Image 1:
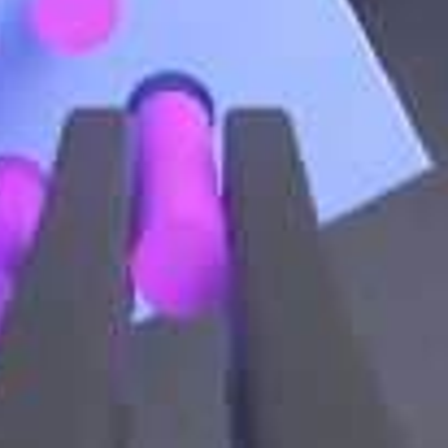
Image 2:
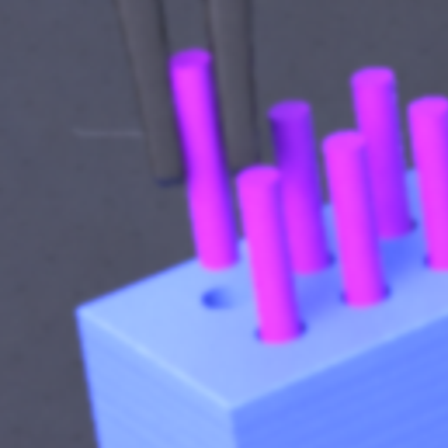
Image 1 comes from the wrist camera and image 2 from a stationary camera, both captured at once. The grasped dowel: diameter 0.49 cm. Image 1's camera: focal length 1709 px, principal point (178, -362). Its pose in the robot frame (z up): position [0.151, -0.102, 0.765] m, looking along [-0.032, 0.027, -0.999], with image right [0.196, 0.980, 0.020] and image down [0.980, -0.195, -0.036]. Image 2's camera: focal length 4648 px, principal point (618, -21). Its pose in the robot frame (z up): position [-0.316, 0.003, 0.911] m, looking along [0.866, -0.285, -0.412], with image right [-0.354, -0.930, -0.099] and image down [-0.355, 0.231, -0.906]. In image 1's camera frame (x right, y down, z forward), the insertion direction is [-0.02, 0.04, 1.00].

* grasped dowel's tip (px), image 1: (171, 128)
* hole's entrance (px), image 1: (169, 117)
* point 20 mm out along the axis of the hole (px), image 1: (175, 202)
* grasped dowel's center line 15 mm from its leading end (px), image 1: (176, 195)
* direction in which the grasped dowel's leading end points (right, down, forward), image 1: [-0.02, 0.03, 1.00]
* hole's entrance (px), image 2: (226, 297)
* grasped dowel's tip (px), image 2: (220, 260)
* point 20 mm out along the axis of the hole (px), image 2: (204, 151)
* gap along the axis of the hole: 5.3 mm
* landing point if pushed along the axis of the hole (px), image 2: (226, 299)
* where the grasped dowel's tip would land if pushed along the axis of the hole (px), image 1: (170, 109)
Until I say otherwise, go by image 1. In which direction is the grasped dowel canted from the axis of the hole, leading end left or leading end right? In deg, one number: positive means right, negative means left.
0
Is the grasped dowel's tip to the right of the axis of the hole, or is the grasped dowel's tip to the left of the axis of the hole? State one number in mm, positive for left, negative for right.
0.0
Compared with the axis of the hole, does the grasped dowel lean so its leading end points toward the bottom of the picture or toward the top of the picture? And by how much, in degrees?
0°
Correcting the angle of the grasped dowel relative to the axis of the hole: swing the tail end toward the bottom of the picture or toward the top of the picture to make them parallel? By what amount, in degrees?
0°
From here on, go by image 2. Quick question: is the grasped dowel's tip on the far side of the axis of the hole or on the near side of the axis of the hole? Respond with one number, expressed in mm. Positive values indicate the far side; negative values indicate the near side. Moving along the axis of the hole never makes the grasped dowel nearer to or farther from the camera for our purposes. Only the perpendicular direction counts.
-0.5
